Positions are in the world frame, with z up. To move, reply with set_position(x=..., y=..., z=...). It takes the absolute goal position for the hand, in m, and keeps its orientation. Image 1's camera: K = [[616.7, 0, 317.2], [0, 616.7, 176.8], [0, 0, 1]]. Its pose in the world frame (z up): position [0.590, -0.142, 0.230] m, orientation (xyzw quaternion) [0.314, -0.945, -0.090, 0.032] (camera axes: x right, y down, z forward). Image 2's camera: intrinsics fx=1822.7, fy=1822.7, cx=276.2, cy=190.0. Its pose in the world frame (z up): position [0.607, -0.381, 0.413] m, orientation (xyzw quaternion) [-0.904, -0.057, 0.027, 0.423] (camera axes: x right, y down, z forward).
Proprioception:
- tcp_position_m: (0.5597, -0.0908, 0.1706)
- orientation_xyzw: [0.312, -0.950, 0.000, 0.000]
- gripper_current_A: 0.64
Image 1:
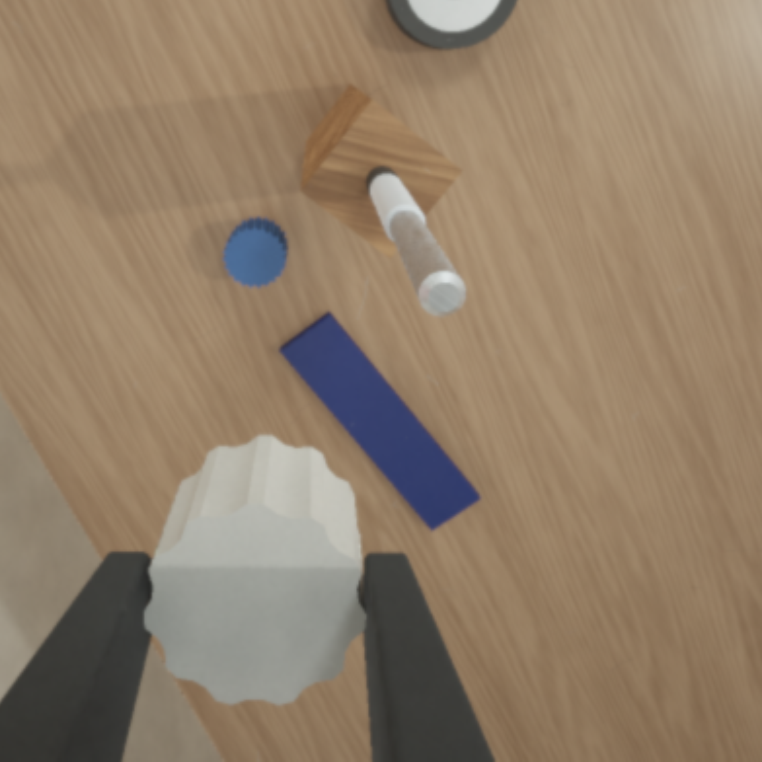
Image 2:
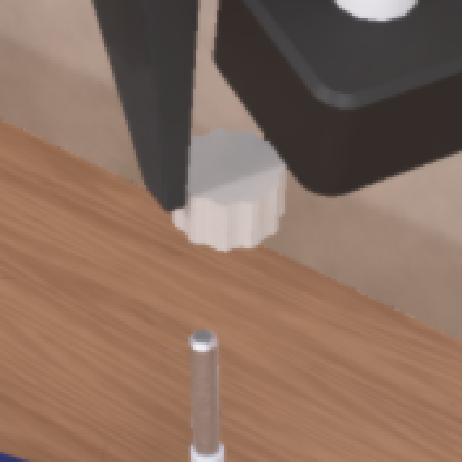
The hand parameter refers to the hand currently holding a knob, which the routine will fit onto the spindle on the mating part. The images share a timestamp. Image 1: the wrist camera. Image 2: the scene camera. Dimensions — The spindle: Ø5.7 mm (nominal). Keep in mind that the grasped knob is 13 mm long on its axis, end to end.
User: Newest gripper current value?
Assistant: 0.64 A
